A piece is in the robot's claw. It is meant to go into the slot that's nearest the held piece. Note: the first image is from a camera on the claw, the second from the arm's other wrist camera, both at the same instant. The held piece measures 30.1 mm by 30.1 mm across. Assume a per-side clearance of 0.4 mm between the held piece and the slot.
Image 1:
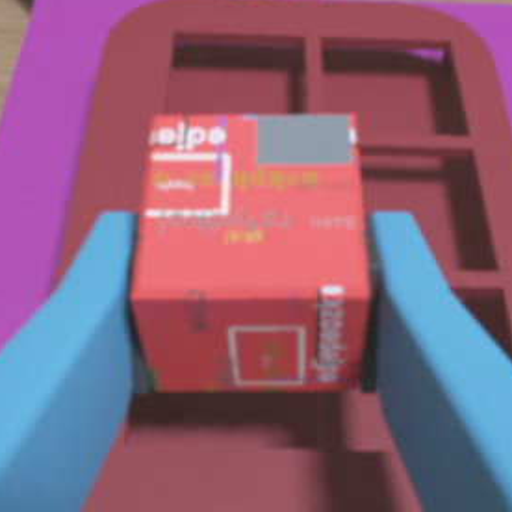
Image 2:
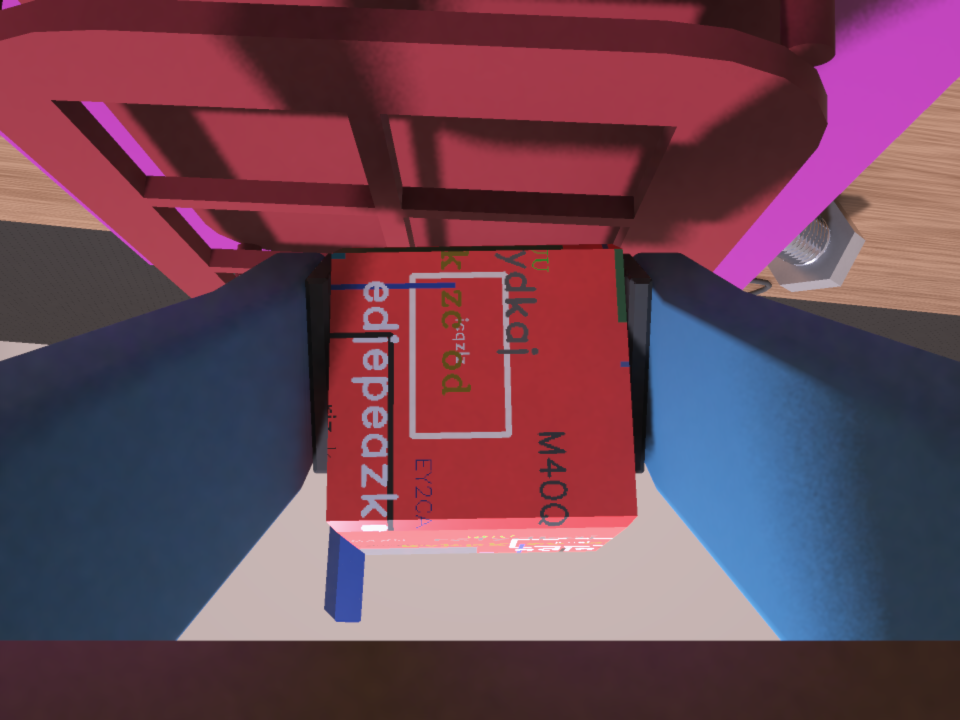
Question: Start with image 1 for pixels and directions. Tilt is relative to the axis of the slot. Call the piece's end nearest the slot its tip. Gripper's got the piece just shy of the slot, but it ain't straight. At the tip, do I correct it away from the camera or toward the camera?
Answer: Toward

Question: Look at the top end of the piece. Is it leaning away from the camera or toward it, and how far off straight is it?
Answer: Toward the camera, 5 degrees
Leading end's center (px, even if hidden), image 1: (257, 301)
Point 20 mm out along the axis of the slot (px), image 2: (515, 338)

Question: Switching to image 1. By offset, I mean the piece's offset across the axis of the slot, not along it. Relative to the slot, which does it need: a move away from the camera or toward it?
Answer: toward

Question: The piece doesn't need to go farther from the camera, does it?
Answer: No, it doesn't.
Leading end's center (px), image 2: (477, 289)
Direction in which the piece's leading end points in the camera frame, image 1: [0.02, 0.68, 0.73]
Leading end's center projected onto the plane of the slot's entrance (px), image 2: (482, 177)
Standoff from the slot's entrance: 13.9 mm
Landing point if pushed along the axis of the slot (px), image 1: (254, 348)
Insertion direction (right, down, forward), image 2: [0.04, -0.98, 0.18]
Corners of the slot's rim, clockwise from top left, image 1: (144, 278), (315, 283), (321, 449), (123, 445)
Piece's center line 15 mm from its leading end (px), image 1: (254, 251)
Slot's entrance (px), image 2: (522, 172)
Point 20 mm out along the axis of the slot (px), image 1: (228, 289)
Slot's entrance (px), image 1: (226, 358)

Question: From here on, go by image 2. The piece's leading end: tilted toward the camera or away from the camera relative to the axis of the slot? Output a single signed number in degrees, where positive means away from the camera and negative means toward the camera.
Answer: 5

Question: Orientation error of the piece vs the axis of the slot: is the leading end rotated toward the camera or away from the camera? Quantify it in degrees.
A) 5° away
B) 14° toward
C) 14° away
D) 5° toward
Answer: A
